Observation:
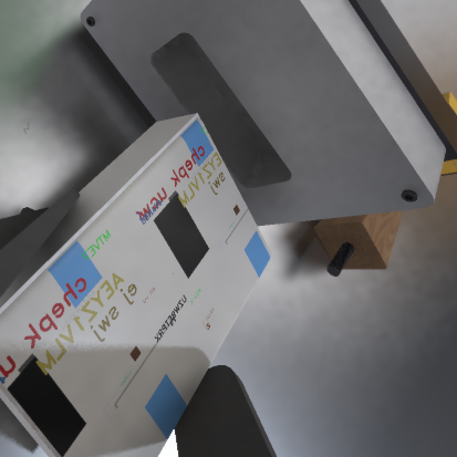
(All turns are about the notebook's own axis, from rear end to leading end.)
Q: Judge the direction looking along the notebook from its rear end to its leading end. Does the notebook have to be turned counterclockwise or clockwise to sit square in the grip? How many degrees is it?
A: counterclockwise, 19°
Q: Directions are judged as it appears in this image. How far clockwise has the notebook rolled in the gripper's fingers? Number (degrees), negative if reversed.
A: 19
